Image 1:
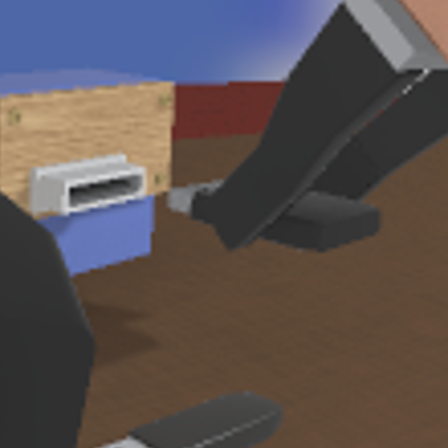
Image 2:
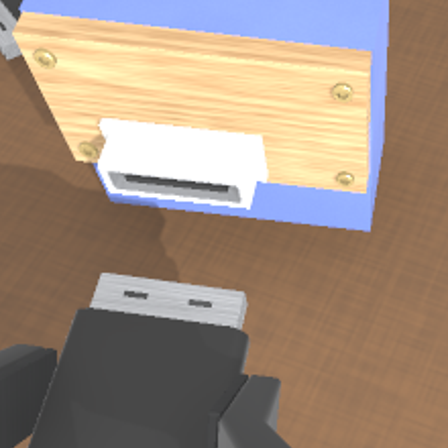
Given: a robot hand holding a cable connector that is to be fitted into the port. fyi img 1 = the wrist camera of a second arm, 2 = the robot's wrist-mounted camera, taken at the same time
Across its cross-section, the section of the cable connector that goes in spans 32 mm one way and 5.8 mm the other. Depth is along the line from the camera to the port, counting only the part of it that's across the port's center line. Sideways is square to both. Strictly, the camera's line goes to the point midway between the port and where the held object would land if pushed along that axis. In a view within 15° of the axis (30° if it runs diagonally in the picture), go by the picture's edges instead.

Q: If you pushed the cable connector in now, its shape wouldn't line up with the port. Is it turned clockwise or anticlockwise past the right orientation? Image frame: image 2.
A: It's turned clockwise past it.
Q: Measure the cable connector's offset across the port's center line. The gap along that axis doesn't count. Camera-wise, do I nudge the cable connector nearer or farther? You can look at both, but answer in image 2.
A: farther
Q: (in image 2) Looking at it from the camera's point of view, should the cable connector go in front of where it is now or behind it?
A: behind
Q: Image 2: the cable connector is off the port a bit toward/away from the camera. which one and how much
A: toward, 7.3 mm
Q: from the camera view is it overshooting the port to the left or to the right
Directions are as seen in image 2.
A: to the right
